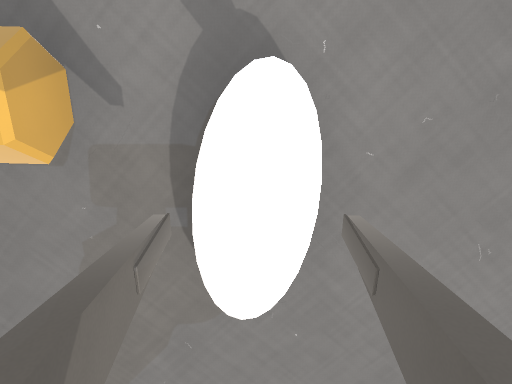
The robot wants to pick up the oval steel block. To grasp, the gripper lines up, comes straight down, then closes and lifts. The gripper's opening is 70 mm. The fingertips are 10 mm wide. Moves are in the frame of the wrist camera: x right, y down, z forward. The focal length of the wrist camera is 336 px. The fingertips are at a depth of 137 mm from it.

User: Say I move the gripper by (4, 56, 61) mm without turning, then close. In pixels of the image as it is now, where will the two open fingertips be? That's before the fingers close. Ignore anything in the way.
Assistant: (203, 308) and (321, 309)

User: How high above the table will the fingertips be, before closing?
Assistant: 19 mm

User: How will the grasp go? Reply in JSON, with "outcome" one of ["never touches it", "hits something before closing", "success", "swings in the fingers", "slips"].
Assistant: {"outcome": "slips"}

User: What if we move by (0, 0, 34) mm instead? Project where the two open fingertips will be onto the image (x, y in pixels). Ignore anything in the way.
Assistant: (187, 217) and (325, 218)
